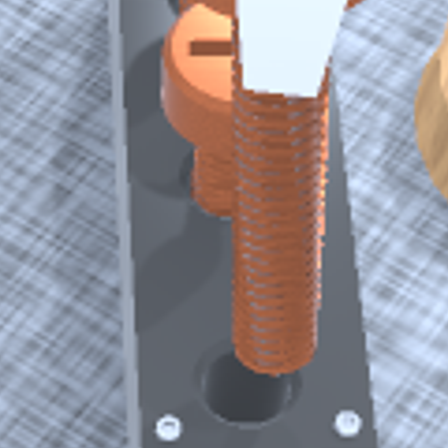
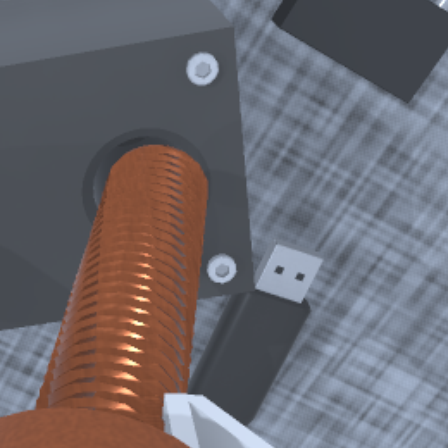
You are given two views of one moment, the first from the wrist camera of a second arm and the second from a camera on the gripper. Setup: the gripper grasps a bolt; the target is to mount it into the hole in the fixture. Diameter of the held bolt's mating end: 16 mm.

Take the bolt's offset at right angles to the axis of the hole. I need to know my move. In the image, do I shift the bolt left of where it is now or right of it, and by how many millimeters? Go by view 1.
Left of it, 4.4 mm
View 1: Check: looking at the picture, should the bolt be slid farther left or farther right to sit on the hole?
Farther left
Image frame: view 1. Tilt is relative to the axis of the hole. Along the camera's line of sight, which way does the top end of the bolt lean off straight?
Away from the camera
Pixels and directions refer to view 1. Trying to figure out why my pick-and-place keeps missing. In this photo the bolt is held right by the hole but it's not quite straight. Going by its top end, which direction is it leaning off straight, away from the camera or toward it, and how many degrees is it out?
Away from the camera, 11°
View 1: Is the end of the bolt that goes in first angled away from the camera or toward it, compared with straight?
toward
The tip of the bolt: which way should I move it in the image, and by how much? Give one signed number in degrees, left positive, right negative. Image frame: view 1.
6°
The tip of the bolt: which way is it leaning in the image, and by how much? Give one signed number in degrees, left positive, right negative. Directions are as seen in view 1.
-6°
